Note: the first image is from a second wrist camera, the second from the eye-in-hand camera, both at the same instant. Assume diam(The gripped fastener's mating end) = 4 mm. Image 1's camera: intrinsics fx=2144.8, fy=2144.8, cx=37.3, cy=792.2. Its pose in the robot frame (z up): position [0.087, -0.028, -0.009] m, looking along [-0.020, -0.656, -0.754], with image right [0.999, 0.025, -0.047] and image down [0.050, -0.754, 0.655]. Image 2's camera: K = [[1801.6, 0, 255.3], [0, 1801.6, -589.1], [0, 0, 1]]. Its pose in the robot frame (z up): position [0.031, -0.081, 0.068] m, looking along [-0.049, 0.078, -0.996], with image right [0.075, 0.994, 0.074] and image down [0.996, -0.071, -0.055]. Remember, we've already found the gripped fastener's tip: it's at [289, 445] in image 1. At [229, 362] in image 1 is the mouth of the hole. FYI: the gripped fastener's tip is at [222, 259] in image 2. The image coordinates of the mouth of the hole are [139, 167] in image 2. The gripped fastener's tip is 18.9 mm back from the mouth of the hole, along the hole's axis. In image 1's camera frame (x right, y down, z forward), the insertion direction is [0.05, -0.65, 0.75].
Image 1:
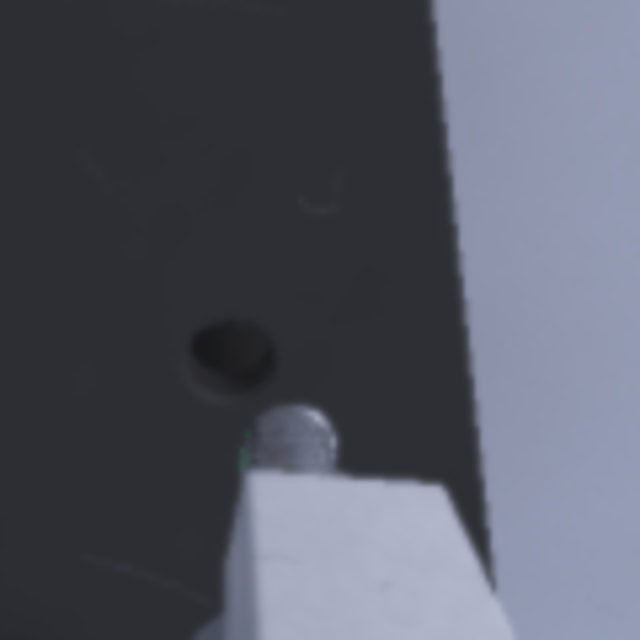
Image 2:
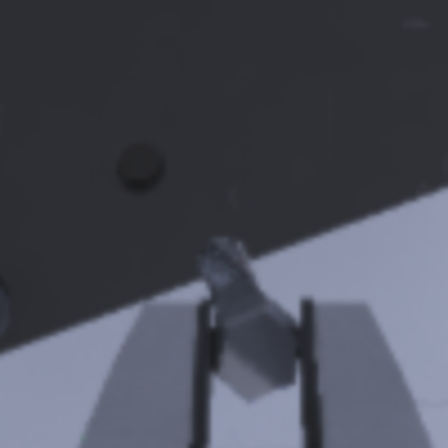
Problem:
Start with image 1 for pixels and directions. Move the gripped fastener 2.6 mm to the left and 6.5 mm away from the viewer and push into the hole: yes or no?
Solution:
No. Swing the gripped fastener's tail end 2° to the right and 5° away from the viewer, pivoting on its tip. Then make that move, and guide it straight in.

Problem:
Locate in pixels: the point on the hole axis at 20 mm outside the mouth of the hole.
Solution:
[238, 588]

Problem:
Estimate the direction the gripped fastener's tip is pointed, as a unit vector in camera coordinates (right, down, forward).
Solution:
[0.10, -0.59, 0.80]

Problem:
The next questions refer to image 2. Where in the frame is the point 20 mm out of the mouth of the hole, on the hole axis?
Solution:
[141, 253]

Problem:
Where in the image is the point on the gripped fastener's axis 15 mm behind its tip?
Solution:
[248, 327]

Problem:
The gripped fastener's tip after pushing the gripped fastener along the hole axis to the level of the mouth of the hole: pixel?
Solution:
[211, 177]

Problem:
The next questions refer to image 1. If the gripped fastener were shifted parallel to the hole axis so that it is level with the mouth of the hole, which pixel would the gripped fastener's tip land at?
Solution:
[274, 242]

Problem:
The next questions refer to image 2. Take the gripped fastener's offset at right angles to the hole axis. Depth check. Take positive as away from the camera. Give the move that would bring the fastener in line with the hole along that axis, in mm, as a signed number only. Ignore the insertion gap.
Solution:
-1.7
